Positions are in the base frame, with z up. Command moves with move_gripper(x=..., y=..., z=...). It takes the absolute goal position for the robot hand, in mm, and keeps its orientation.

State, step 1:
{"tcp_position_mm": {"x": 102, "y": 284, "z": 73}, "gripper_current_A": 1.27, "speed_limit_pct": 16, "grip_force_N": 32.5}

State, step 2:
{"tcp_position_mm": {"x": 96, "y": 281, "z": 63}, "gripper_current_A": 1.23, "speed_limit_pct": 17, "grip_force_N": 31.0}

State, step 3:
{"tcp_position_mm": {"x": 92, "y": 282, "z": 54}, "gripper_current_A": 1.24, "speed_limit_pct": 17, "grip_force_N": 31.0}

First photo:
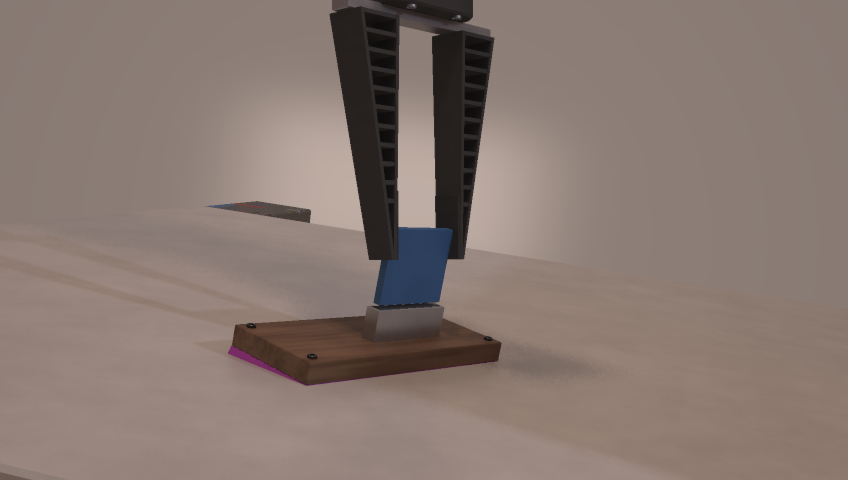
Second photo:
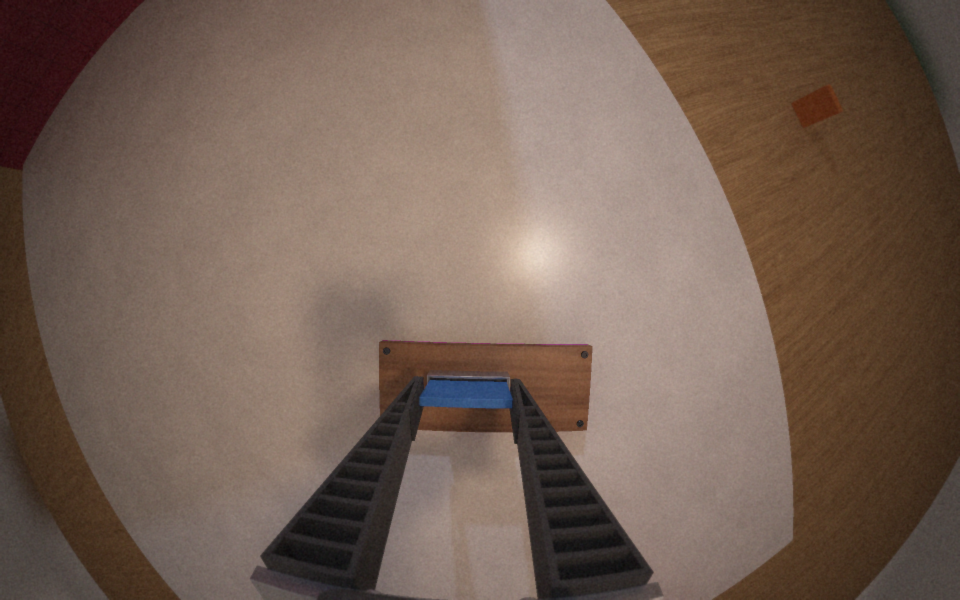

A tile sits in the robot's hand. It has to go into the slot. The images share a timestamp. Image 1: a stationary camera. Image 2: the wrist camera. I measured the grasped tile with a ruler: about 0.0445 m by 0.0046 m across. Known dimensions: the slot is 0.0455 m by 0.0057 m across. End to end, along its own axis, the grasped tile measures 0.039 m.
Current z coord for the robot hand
54
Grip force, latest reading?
31.0 N
